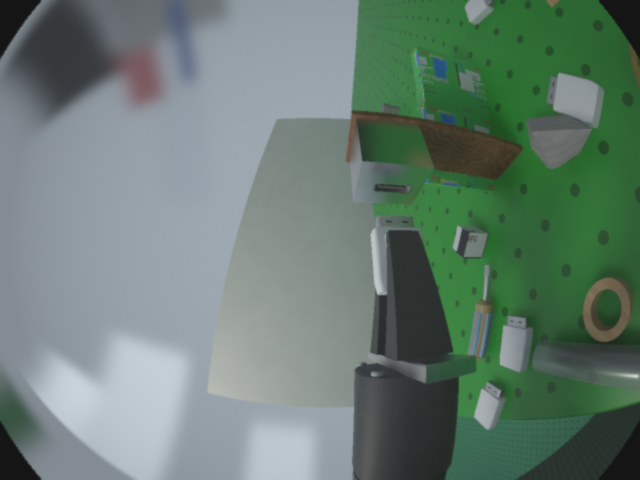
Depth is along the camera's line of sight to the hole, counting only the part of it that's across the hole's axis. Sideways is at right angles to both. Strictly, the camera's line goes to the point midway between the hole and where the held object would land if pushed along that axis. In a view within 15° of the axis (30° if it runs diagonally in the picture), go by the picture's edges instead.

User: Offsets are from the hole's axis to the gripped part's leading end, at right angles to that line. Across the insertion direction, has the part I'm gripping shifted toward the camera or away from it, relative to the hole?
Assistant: It has shifted away from the camera.
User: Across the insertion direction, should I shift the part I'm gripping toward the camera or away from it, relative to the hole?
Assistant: I should shift it toward the camera.
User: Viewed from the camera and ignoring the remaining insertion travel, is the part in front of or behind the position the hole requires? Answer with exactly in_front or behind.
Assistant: behind
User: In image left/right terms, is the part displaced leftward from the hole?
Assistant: Yes
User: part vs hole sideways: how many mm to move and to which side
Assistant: 1.7 mm, right
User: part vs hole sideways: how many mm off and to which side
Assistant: 1.7 mm, left
